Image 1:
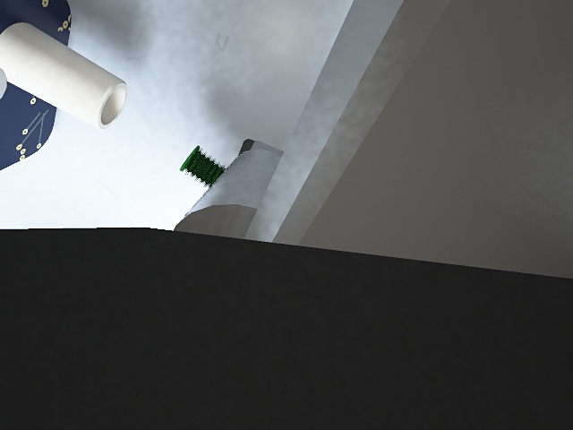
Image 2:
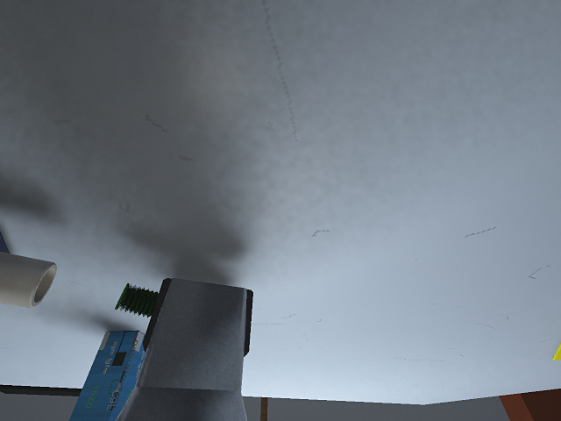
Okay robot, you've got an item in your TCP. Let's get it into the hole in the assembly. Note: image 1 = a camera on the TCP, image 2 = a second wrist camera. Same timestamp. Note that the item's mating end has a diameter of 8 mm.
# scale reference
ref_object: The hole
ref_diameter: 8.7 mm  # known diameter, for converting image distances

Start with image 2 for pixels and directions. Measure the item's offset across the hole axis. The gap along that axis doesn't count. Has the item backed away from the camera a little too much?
Yes
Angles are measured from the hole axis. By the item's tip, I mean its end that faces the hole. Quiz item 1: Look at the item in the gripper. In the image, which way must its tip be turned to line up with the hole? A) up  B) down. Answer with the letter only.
B
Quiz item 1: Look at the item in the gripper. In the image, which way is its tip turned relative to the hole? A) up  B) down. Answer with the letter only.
A
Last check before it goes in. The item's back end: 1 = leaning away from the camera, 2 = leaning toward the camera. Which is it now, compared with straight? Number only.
1
